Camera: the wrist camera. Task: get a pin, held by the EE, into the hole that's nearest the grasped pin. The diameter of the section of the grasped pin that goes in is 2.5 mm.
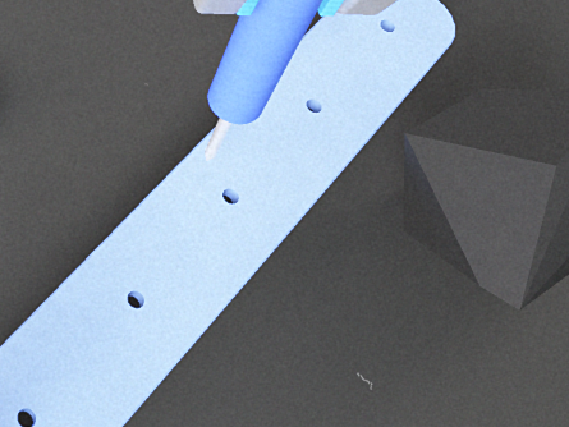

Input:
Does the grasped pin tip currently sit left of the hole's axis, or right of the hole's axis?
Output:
Left

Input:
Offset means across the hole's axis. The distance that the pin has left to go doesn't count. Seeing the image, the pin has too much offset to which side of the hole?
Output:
The left

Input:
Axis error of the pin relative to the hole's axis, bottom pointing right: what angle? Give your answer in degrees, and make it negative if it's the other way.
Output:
5

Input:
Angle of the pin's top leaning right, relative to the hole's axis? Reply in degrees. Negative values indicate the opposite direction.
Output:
-5

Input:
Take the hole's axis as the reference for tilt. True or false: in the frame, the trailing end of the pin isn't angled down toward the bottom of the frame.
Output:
True

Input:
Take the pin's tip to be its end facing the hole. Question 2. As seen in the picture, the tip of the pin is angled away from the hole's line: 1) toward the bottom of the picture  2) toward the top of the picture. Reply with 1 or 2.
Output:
1

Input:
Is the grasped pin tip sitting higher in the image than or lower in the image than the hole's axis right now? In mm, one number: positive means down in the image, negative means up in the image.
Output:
-5.1
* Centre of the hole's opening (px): [230, 196]
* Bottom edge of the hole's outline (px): [232, 204]
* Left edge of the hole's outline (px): [222, 196]
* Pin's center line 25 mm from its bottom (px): [233, 104]
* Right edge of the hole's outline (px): [238, 196]
